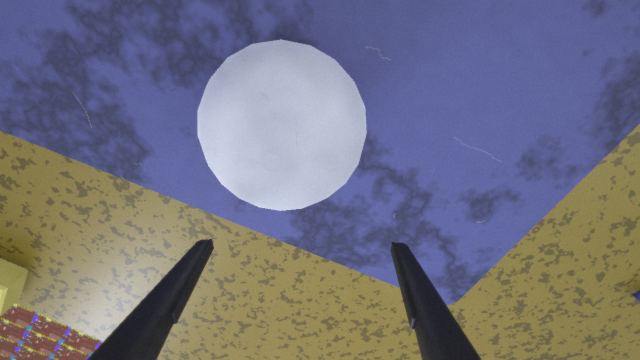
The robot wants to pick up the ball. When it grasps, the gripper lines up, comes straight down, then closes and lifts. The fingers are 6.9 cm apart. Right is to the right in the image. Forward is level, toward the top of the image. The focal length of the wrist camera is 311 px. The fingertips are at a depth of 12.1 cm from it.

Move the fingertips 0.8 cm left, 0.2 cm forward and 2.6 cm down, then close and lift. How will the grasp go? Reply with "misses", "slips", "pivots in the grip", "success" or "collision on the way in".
slips
